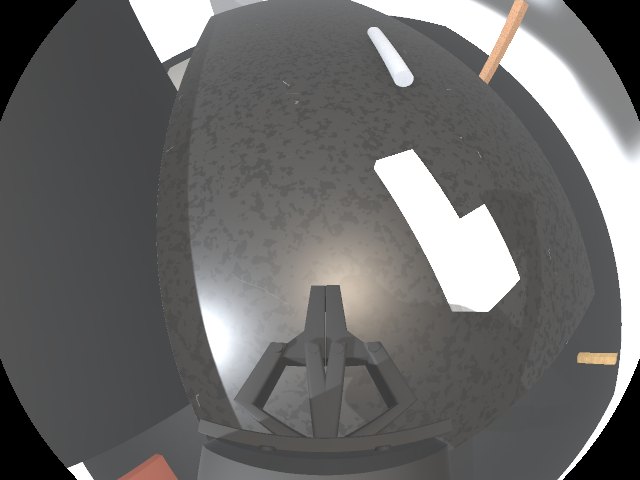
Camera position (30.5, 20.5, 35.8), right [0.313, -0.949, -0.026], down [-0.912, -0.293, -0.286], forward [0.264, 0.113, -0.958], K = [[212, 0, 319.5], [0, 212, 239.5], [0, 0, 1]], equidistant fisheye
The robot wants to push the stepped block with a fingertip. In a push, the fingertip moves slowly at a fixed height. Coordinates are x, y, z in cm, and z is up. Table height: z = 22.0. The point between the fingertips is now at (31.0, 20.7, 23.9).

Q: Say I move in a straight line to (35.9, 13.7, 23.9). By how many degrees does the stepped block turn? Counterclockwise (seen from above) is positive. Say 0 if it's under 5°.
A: 0

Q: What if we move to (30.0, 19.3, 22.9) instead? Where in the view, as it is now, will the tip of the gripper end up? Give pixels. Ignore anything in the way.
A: (341, 313)

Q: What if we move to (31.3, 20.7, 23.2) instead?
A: (327, 287)
